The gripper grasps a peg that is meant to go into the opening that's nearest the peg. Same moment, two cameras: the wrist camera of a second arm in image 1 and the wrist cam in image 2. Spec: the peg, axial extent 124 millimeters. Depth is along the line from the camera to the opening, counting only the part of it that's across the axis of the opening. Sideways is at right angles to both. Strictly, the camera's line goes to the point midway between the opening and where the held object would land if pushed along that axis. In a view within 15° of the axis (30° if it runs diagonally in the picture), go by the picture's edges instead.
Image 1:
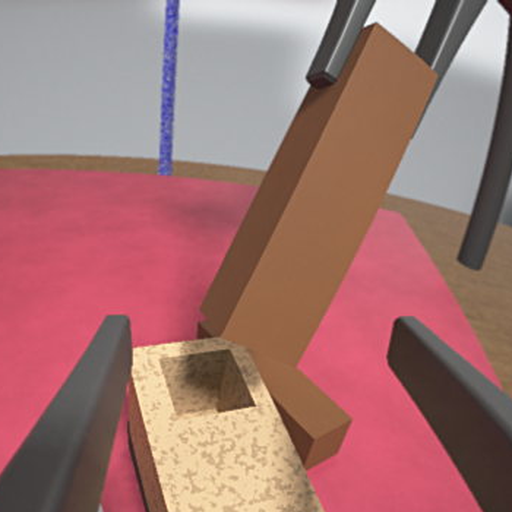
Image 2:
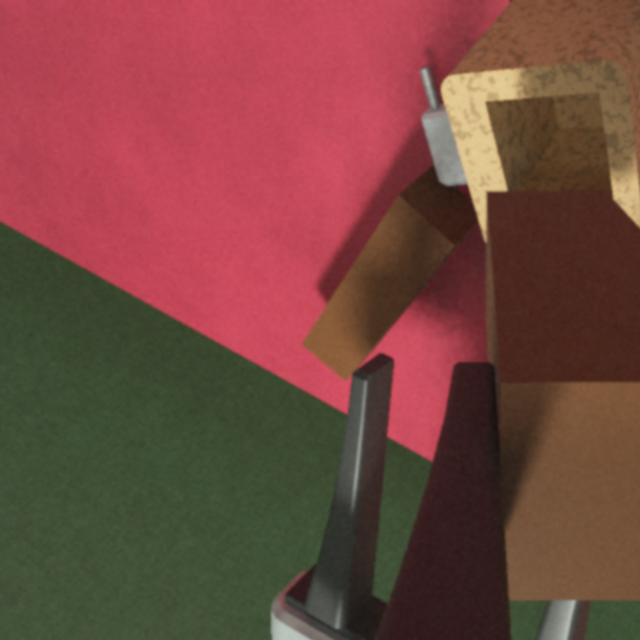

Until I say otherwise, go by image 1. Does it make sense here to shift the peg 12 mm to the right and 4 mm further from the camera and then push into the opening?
No. That move goes the wrong way. Tilt the peg's tail end 14° to the left and 31° nearer to the camera, pivoting on its tip. Turn it 11° anticlockwise, as seen from its tail end. Move the peg 12 mm to the left and 4 mm further from the camera. Then slide it straight in.
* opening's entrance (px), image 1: (206, 381)
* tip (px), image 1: (245, 337)
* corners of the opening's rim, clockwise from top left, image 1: (158, 358), (230, 348), (256, 406), (177, 420)
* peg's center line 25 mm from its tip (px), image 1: (276, 277)
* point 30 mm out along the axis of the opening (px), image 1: (215, 332)
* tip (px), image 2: (543, 250)
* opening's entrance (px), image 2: (550, 153)
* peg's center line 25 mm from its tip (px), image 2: (552, 275)
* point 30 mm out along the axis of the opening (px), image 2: (514, 212)
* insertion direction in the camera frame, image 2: [0.39, -0.74, 0.54]
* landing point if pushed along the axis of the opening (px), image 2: (582, 180)
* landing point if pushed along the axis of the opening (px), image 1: (230, 394)
